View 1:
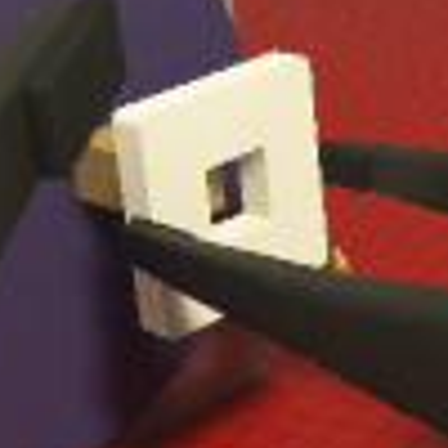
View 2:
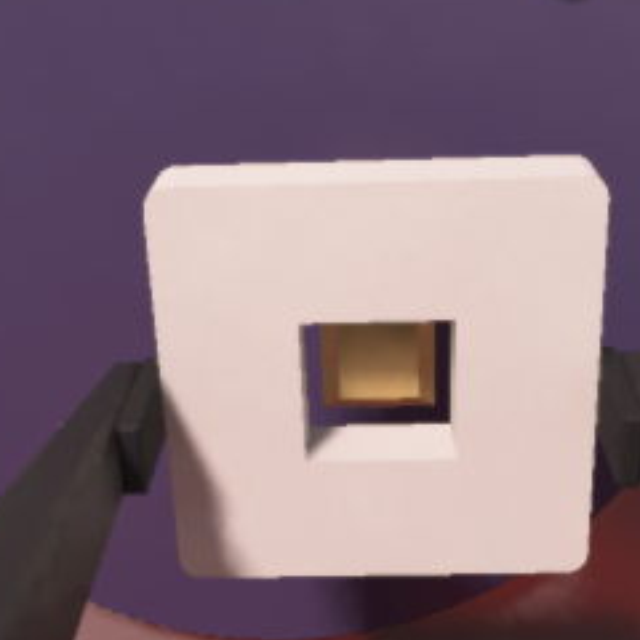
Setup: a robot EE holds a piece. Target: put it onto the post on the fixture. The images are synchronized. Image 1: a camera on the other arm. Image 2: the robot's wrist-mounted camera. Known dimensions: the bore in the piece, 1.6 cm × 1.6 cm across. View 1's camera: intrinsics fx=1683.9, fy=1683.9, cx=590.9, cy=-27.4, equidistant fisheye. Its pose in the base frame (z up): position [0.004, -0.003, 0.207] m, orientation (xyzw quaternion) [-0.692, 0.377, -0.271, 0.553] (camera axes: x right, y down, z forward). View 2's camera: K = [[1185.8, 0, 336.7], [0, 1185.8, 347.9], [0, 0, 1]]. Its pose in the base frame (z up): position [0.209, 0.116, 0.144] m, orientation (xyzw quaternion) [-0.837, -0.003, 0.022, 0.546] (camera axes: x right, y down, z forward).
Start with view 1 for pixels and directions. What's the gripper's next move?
It's lined up and straight, so push it straight on.
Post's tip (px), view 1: [206, 191]
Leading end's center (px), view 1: [211, 188]
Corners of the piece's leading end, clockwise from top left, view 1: [110, 111], [279, 49], [300, 254], [141, 332]
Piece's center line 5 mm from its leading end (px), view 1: [228, 193]
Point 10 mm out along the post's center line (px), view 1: [240, 201]
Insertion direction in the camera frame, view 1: [-0.82, -0.11, 0.56]
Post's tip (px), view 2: [378, 362]
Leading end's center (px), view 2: [378, 360]
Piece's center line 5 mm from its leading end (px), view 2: [378, 380]
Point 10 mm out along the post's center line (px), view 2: [378, 402]
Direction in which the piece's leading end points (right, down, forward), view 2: [0.02, -0.40, 0.91]
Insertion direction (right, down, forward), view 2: [0.03, -0.40, 0.91]
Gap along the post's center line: 2 mm
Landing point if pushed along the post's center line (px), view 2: [377, 354]
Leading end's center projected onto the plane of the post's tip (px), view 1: [205, 186]
